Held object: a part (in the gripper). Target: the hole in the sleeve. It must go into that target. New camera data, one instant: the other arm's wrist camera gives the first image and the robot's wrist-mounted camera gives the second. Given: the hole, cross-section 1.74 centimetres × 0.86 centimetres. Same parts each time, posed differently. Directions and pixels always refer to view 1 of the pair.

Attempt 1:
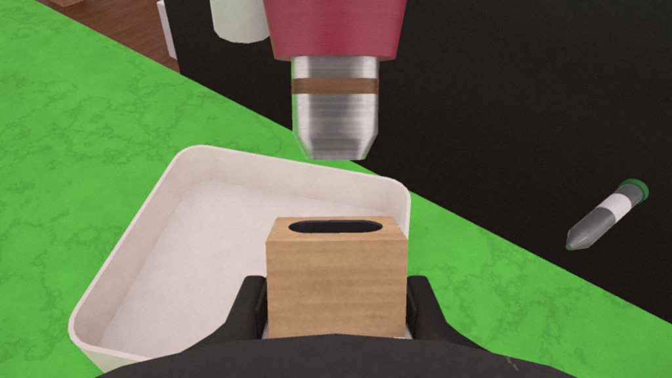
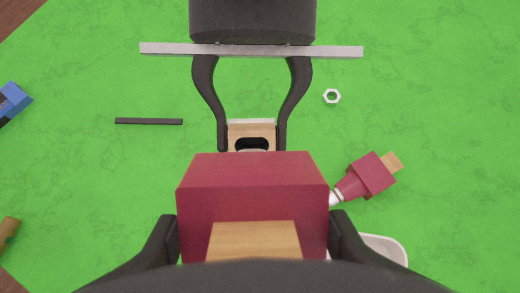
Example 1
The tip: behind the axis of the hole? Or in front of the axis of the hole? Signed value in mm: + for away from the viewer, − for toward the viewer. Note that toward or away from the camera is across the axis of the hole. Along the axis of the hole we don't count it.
0
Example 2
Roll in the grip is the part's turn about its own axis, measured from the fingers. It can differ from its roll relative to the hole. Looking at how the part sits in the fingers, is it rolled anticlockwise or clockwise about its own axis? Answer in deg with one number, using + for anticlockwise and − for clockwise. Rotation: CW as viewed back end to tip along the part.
0
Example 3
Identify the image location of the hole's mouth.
[335, 226]
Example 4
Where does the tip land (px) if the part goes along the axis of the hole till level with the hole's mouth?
[335, 226]
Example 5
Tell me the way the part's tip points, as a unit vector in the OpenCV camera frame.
[0.00, 0.98, 0.18]

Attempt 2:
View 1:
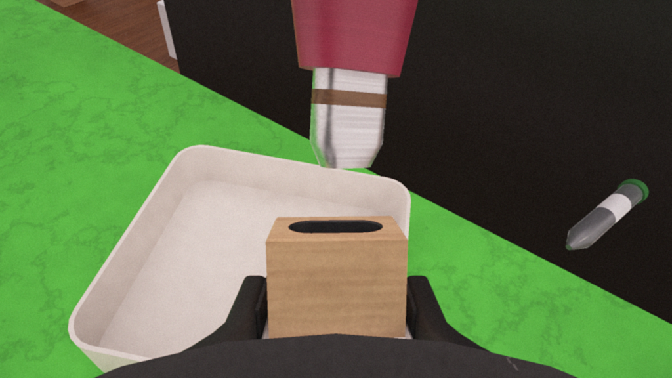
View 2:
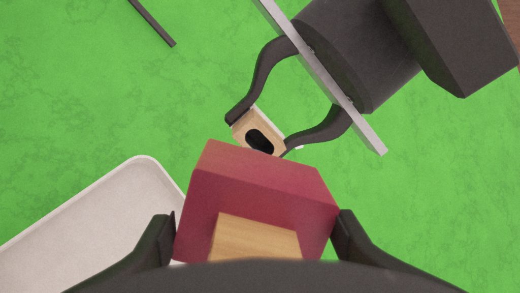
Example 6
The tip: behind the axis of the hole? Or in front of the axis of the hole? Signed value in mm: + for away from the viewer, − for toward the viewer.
4
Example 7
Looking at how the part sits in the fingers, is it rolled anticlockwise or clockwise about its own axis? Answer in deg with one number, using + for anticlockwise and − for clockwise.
-18
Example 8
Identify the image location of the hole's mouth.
[335, 226]
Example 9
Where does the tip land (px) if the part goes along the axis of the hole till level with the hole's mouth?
[345, 220]
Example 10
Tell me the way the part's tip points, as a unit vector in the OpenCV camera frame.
[-0.06, 0.98, 0.19]

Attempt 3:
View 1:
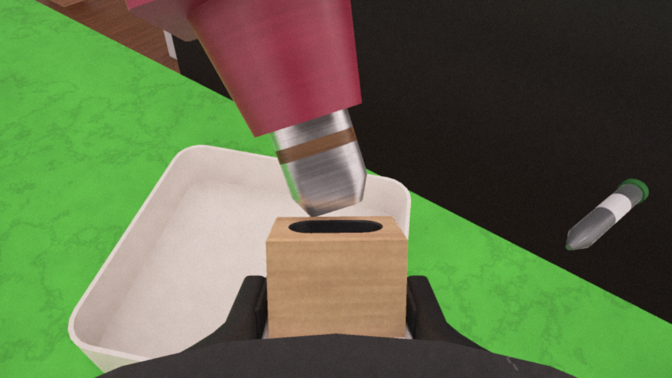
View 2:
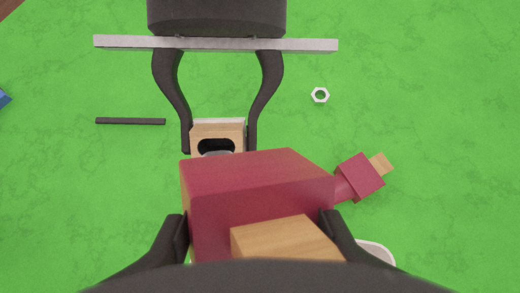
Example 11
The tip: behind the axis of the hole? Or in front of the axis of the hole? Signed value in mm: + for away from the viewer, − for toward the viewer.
3
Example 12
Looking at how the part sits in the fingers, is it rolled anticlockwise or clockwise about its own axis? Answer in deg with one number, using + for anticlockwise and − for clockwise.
0
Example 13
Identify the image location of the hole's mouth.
[335, 226]
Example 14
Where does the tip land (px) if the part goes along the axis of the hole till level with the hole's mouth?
[336, 221]
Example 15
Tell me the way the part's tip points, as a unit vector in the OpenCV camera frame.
[0.30, 0.94, 0.18]

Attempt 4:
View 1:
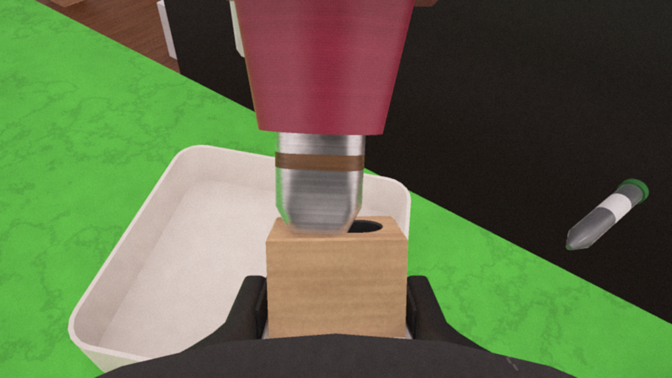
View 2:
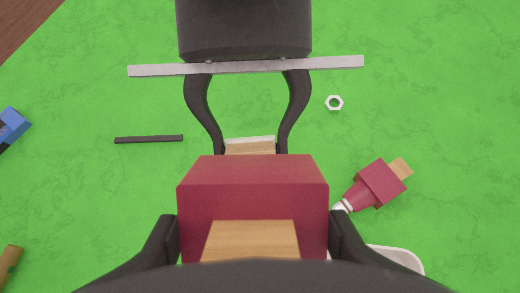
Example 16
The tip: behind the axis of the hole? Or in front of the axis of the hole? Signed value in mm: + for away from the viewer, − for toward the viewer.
-4
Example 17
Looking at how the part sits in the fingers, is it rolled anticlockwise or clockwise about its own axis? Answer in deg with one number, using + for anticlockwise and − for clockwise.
0
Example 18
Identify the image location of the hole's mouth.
[335, 226]
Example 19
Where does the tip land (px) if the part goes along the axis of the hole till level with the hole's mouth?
[317, 231]
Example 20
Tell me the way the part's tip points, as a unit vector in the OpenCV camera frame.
[-0.03, 0.98, 0.21]

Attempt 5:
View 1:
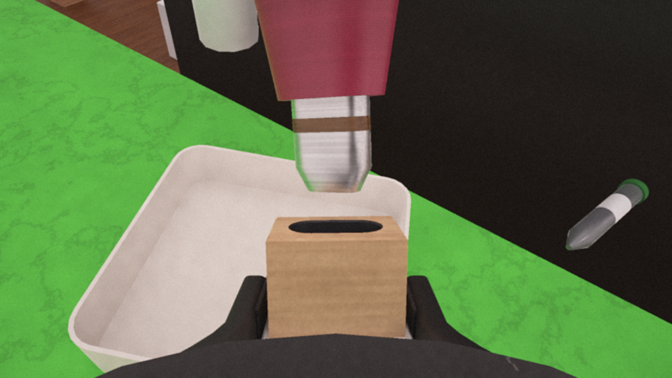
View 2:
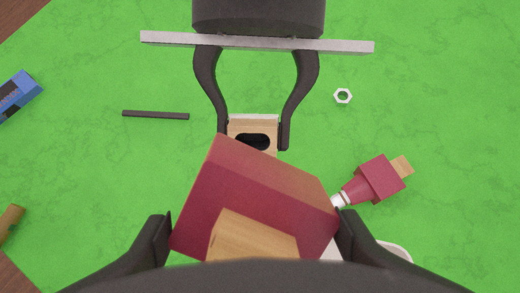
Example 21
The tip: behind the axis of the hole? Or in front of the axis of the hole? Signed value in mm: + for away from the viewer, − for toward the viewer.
4
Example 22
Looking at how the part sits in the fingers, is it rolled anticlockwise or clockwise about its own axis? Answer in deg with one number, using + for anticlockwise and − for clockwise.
-27
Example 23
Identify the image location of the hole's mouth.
[335, 226]
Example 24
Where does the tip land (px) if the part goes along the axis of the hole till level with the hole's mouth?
[334, 220]
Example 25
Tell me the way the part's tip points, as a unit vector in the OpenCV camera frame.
[0.05, 0.98, 0.19]

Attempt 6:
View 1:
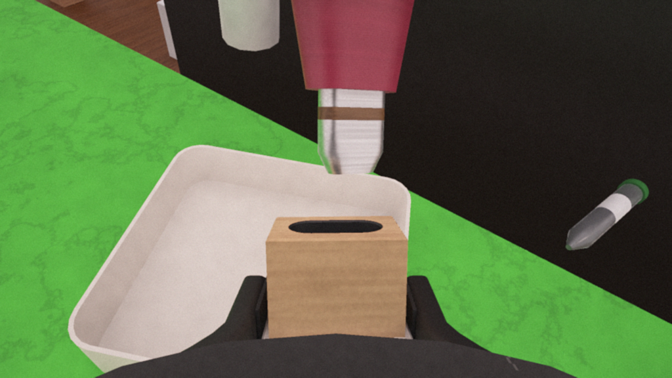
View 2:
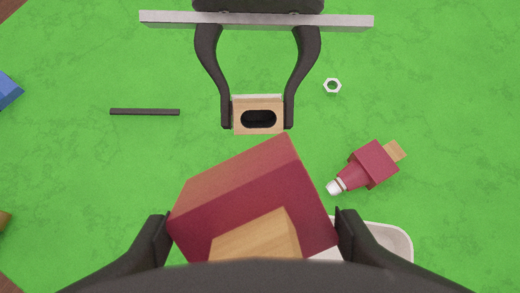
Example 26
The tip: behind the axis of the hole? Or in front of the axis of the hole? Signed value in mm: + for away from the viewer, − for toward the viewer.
15
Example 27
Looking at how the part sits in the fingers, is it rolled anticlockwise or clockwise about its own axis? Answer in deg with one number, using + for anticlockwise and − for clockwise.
26
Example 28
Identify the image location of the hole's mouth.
[335, 226]
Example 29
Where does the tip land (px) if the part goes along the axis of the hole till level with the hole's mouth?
[350, 208]
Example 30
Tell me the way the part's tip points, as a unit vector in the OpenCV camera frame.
[-0.02, 0.98, 0.17]
